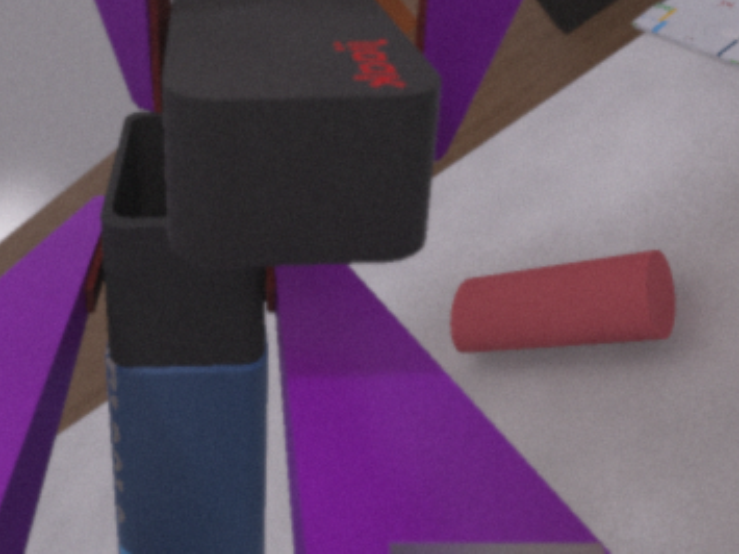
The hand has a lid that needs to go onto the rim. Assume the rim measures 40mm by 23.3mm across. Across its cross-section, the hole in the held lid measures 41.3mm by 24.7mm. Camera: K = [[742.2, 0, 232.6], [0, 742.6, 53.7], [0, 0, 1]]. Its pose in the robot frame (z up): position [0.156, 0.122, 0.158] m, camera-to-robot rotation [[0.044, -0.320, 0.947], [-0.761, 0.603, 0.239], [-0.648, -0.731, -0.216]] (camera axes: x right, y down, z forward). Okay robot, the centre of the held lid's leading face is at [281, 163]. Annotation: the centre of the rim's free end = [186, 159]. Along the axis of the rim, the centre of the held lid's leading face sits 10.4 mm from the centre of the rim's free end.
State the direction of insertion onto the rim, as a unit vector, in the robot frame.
[0.00, 0.65, -0.76]
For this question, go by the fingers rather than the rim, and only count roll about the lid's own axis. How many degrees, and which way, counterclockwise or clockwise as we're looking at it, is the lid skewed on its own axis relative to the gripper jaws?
26 degrees counterclockwise
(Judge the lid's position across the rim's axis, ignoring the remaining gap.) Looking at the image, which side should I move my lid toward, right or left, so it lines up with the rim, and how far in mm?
Left, 13.4 mm
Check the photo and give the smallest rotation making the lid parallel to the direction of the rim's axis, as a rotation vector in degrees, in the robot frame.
[0, 0, 0]
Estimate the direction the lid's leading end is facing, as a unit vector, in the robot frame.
[0.01, 0.65, -0.76]
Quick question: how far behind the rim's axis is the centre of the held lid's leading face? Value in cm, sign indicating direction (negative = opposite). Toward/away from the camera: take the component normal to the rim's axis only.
-2.19
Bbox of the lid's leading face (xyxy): [166, 95, 439, 271]
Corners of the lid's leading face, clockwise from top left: [178, 99], [354, 95], [439, 263], [166, 271]
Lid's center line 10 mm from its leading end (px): [282, 91]
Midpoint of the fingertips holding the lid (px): [281, 128]
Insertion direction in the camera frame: [0.00, 0.95, 0.32]
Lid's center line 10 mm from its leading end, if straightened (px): [282, 91]
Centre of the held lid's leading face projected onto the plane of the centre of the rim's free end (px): [279, 234]
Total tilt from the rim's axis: 1°
